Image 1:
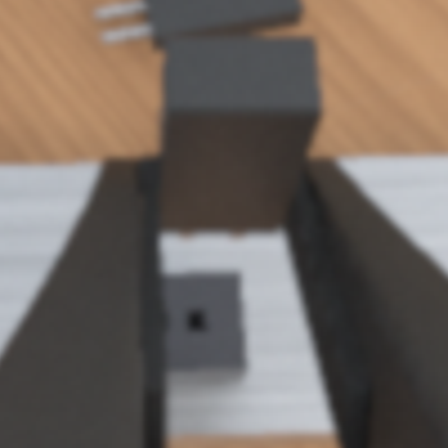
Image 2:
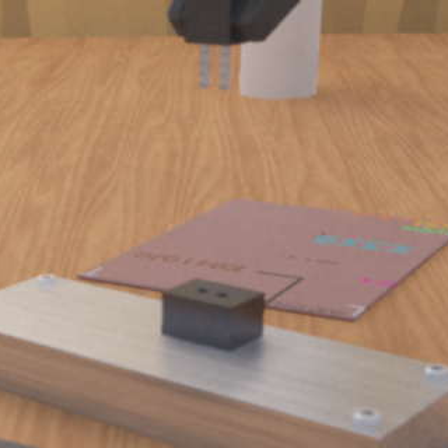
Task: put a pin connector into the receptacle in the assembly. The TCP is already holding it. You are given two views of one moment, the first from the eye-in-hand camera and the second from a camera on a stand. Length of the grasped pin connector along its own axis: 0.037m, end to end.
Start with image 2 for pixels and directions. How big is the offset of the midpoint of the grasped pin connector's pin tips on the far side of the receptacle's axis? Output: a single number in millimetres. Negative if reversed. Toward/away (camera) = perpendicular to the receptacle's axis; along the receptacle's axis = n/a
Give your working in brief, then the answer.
Image 2: tip at (214, 88), receptacle at (213, 292)
Image 1: tip at (211, 233), receptacle at (177, 320)
Let g be the gap along the axis, d the offset away from image 2's camera, and s the offset to the right in image 2
s ≈ -0.6 mm
In image 2 it looks 41.3 mm out along the axis: 0.95 g + 0.3 d = 41.3
In image 1 it looks 8.8 mm out along the axis: 0.23 g - 0.68 d - 0.69 s = 8.8
Solving: g = 42.8 mm, d = 2.1 mm
=> 2.1
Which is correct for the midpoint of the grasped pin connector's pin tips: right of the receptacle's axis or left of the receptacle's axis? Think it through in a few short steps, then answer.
Tip at (214, 88), receptacle at (213, 292)
Gap along the axis ≈ 42.6 mm
Pushed straight in, it lands at (210, 289)
Its miss has a component of 3.0 px left
Scale that way ≈ 4.63 px/mm
Offset = 3.0 / 4.63 = 0.6 mm
=> left
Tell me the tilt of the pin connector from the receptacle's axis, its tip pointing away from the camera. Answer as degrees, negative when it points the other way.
0
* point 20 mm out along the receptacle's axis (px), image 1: (183, 280)
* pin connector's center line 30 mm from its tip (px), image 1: (234, 111)
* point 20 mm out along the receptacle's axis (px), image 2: (215, 200)
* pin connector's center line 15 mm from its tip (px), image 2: (216, 11)
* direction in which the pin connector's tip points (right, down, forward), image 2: [0.02, 0.92, 0.40]
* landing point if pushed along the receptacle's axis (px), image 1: (191, 331)
